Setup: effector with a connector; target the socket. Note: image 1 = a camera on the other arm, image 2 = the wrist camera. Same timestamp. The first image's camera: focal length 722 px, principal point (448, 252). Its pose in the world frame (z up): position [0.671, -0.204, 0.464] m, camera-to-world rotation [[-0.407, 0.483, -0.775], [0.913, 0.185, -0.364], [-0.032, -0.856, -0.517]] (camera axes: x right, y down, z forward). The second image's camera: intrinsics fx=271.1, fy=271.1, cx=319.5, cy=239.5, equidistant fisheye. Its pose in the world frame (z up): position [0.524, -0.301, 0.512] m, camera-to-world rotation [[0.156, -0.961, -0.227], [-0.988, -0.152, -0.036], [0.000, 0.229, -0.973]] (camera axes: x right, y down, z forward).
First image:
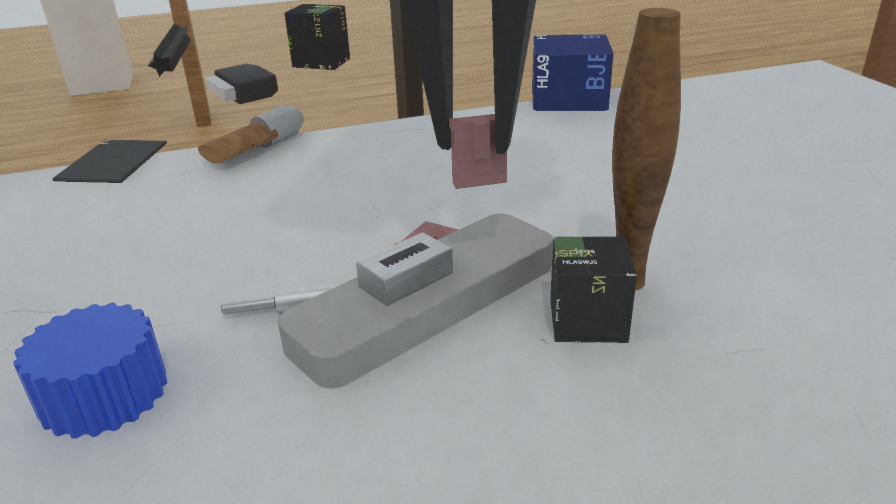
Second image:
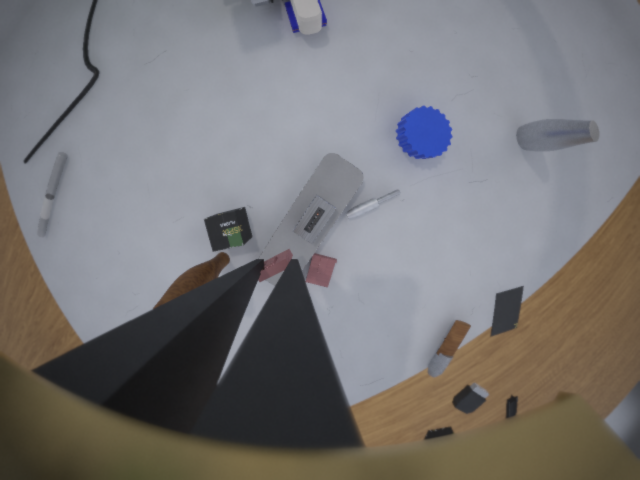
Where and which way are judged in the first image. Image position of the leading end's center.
(479, 183)

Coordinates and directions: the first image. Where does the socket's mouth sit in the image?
(404, 254)

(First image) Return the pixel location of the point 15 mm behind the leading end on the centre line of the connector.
(479, 139)

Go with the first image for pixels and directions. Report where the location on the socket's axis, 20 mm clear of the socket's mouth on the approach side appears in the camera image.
(400, 198)

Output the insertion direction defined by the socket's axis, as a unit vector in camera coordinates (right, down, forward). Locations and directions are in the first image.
[0.03, 0.86, 0.52]

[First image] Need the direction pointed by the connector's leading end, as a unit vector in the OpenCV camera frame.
[0.03, 0.86, 0.52]

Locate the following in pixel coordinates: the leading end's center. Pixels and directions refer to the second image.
(278, 258)

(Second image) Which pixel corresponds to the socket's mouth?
(314, 220)

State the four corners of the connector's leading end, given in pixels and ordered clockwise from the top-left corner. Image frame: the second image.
(264, 261), (289, 248), (293, 255), (268, 267)

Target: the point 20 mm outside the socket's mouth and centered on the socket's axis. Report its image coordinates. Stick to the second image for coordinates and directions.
(313, 225)

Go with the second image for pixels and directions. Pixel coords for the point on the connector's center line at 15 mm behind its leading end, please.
(274, 266)

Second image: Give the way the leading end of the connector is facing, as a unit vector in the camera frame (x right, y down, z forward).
[0.00, -0.23, 0.97]

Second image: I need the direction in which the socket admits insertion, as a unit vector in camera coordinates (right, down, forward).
[0.00, -0.23, 0.97]

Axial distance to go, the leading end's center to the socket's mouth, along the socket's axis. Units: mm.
18.1 mm

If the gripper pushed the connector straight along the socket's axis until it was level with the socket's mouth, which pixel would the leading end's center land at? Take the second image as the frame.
(282, 249)

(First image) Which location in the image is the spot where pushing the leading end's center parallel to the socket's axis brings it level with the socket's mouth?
(480, 231)

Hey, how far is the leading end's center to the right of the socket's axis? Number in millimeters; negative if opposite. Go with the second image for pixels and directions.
-20.5

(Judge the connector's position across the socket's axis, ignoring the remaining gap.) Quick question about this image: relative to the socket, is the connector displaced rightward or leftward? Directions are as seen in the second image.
It's displaced leftward.

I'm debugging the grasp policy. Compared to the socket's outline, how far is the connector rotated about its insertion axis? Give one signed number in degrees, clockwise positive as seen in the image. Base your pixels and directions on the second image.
29°

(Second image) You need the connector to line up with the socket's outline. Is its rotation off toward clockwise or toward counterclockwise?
It's off toward clockwise.

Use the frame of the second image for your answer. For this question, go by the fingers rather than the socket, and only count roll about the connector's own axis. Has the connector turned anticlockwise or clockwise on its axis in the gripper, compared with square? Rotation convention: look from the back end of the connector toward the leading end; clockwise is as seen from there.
anticlockwise

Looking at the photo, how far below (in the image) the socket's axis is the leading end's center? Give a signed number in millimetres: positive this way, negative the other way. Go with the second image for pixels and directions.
19.3

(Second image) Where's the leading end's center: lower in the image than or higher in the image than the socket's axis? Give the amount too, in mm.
19.3 mm lower

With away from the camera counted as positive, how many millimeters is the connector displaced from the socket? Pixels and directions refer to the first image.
12.7 mm

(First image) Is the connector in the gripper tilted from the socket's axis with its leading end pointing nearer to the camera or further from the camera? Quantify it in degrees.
0°

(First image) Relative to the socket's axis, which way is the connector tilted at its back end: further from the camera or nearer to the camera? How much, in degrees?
0°
